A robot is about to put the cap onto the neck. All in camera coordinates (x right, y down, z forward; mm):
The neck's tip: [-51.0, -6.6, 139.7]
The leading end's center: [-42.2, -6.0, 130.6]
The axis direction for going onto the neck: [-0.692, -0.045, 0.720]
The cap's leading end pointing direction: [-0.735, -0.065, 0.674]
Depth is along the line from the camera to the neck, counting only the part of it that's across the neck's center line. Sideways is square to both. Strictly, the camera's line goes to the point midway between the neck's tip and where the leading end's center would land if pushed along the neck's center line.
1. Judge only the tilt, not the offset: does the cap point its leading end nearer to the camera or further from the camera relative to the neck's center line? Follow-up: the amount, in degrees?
3.6 degrees nearer

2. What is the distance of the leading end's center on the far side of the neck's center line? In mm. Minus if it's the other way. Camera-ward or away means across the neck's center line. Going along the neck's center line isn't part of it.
0

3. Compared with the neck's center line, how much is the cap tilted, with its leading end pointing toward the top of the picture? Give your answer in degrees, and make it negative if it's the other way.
+1.2
